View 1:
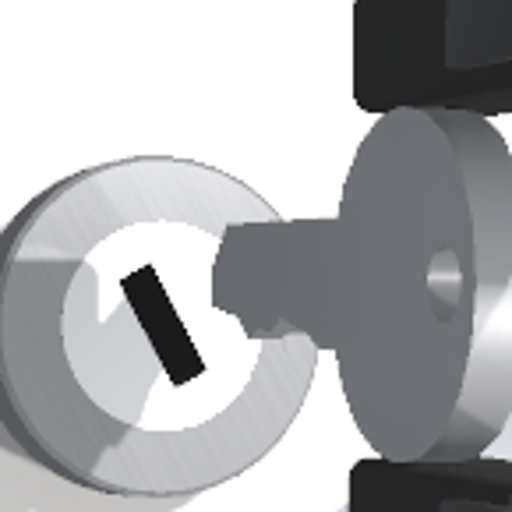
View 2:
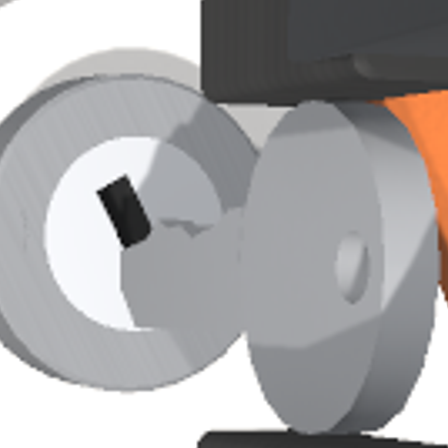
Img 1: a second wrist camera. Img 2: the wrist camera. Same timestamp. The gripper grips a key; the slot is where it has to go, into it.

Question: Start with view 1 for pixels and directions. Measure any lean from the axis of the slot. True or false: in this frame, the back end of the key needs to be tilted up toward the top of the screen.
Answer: True

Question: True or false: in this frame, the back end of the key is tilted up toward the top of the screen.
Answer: False

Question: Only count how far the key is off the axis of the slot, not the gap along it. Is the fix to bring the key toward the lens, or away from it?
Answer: Toward the lens, 3 mm.

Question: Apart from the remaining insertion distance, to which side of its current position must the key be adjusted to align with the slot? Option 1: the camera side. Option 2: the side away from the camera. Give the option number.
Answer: 1

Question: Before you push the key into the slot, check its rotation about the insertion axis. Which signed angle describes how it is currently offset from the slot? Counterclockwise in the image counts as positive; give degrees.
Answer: -29°

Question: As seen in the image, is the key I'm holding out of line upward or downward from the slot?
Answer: upward
